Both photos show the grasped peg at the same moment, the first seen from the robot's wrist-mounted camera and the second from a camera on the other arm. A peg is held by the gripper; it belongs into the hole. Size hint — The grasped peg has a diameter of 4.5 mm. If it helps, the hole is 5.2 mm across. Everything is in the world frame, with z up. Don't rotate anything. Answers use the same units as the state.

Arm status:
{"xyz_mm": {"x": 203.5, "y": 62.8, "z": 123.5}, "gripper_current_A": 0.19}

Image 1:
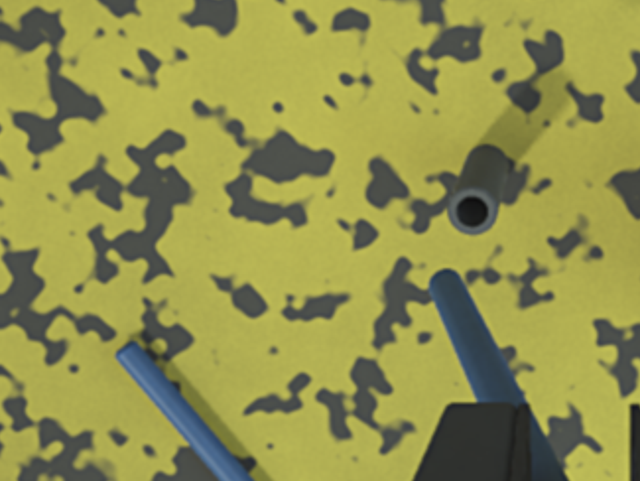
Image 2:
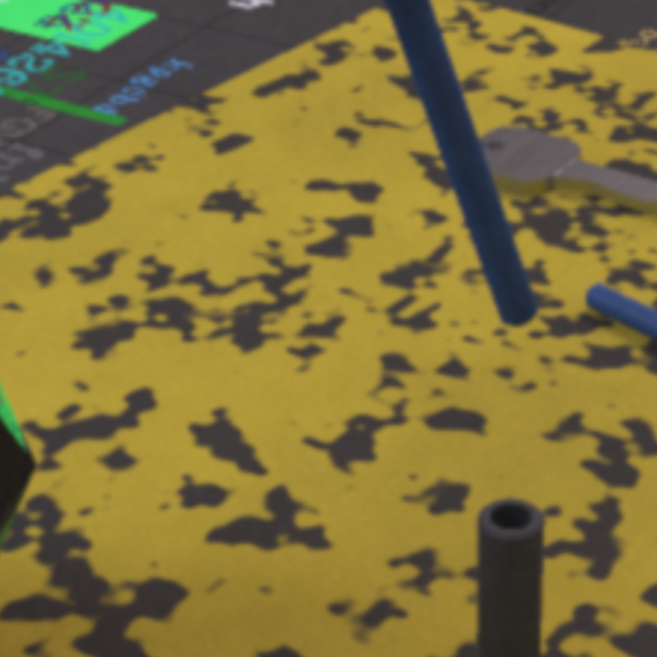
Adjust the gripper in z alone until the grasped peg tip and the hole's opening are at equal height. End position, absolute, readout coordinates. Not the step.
{"x": 203.5, "y": 62.8, "z": 95.7}
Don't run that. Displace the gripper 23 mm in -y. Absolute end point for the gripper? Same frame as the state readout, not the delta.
{"x": 203.5, "y": 39.8, "z": 123.5}
